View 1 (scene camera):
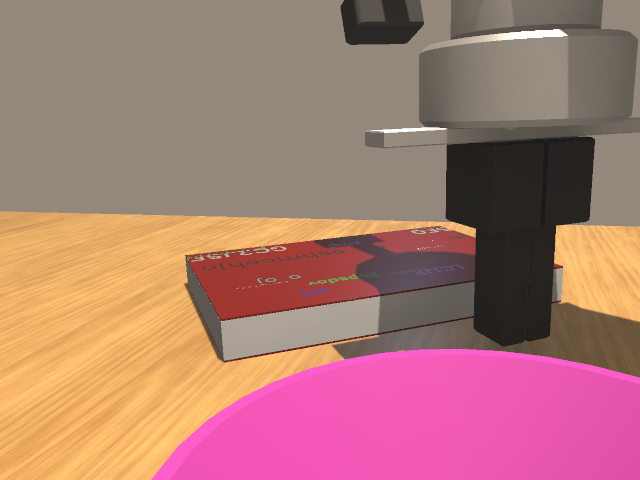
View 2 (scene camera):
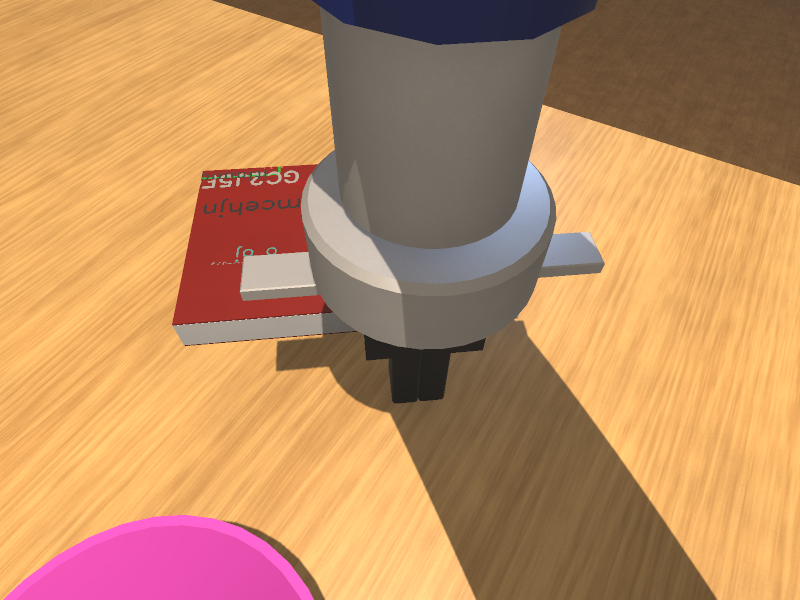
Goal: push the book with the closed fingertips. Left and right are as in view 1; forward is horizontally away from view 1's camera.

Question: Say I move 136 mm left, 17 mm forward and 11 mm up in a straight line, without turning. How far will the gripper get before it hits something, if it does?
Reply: About 61 mm
